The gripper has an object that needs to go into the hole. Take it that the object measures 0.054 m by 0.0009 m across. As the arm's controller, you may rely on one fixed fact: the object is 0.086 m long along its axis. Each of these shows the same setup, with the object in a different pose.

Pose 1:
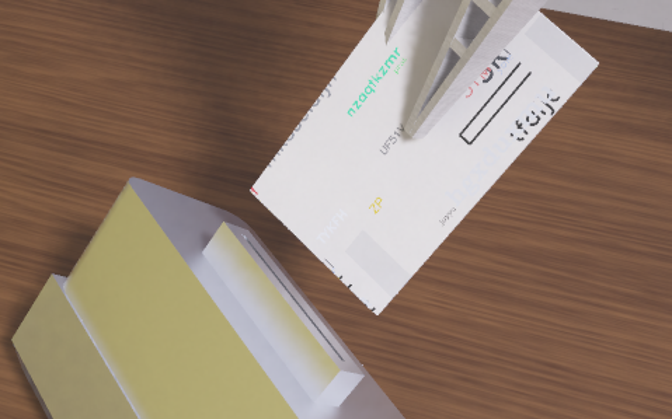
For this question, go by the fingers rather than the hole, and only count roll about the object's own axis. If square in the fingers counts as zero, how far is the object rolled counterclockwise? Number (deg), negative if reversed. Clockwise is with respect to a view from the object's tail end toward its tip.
22
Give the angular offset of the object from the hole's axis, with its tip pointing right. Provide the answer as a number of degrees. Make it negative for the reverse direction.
-2
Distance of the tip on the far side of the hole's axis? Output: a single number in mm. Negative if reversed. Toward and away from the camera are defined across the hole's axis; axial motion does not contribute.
21.0
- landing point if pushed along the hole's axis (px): [297, 272]

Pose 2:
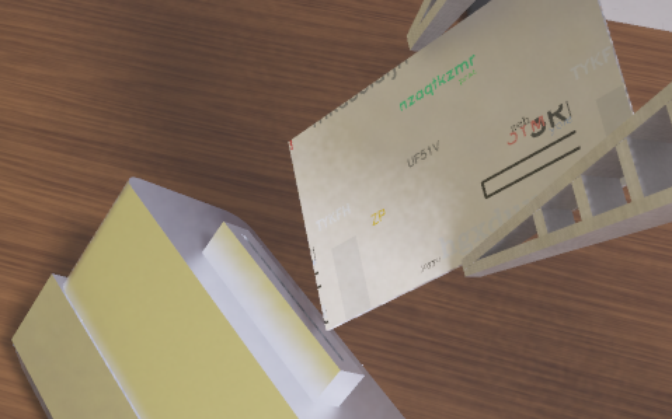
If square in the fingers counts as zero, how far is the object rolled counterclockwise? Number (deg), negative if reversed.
0
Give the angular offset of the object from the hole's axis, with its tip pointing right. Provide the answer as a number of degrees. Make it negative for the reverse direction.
-19
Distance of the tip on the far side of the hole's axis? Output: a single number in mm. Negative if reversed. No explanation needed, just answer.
-6.4
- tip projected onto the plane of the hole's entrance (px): [268, 286]

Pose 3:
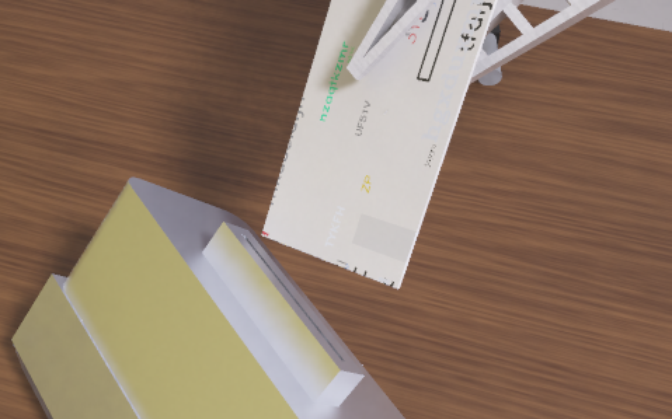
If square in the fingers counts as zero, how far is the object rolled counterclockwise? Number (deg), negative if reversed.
-30
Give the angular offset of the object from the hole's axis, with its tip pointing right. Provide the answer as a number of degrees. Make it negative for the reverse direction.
20
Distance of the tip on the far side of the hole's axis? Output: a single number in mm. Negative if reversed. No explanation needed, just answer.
7.5
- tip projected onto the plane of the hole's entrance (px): [301, 292]

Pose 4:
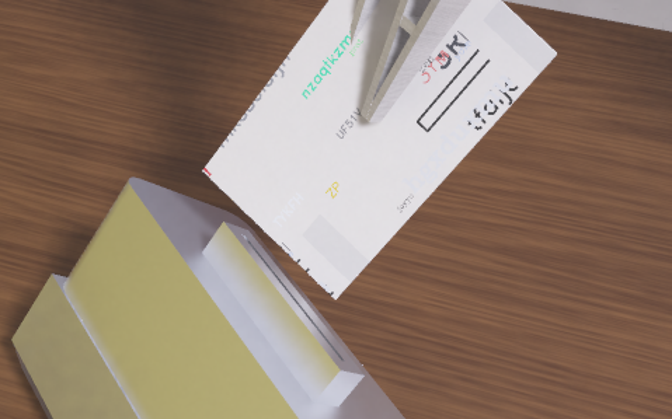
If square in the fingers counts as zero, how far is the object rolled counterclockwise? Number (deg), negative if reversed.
30
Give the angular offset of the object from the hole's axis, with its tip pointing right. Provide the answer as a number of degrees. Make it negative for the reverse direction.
-3
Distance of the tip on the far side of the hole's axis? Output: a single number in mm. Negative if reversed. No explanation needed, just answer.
18.7
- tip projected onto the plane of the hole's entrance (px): [260, 246]

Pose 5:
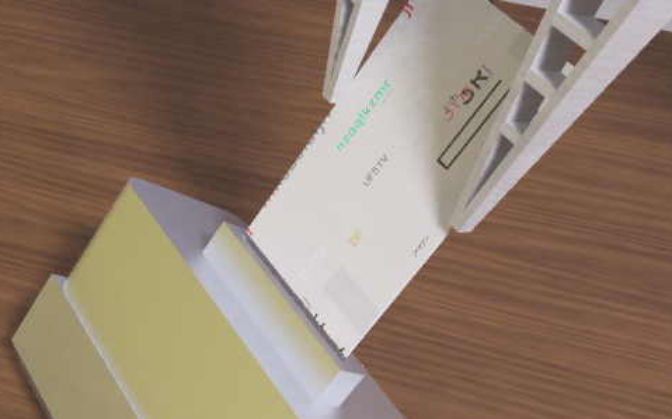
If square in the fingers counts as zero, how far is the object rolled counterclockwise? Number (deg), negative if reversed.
0
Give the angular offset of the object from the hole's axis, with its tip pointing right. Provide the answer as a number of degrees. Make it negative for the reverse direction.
0
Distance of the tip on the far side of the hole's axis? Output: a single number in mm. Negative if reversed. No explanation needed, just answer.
0.0
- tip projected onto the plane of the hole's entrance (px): [290, 294]
